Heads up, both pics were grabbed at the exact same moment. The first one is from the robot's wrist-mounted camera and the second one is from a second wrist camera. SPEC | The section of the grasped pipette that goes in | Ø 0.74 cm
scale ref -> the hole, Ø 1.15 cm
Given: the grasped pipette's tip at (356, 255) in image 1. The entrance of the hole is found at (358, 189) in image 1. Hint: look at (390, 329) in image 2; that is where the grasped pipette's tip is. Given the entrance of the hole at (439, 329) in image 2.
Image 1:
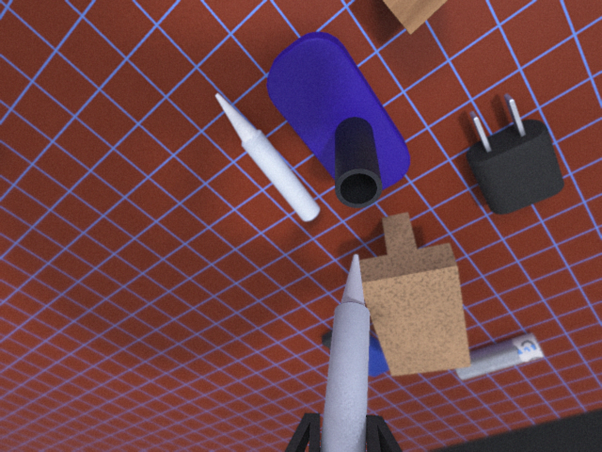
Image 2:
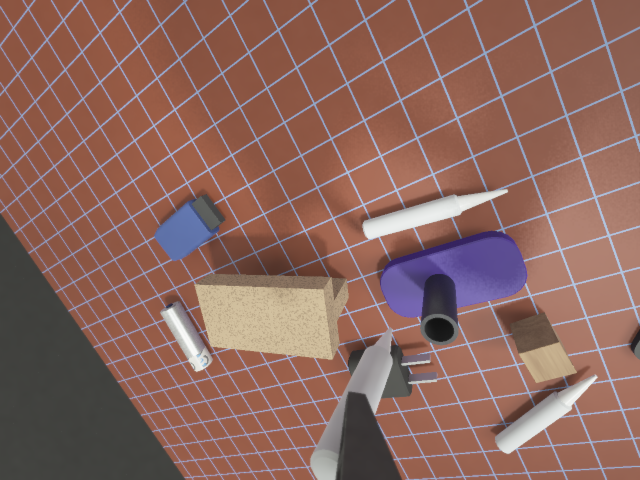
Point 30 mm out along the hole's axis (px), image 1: (364, 255)
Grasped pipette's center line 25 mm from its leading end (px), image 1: (351, 323)
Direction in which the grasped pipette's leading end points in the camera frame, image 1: [0.14, -0.69, 0.71]
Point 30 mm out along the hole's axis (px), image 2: (438, 381)
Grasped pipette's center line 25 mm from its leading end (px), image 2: (375, 364)
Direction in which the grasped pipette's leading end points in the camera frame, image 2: [0.38, -0.24, 0.90]
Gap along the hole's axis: 11 mm
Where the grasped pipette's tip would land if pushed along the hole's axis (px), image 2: (393, 314)
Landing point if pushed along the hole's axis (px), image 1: (354, 234)

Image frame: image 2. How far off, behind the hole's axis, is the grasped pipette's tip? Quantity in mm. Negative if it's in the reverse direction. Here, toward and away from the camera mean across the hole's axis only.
-3

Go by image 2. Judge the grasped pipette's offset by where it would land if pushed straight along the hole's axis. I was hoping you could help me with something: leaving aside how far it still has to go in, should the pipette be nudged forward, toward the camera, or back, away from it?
back

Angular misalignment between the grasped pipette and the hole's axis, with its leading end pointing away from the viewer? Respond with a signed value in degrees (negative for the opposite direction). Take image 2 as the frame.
5.8

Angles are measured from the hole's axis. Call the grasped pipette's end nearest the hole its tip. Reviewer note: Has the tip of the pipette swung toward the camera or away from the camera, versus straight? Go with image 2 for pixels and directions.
The tip has swung 5.8° away from the camera.

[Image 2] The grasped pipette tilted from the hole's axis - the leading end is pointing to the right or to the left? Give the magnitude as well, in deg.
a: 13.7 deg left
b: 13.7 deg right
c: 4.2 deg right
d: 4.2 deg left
c

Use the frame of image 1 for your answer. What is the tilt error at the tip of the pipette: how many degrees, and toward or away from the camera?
4.5° toward the camera
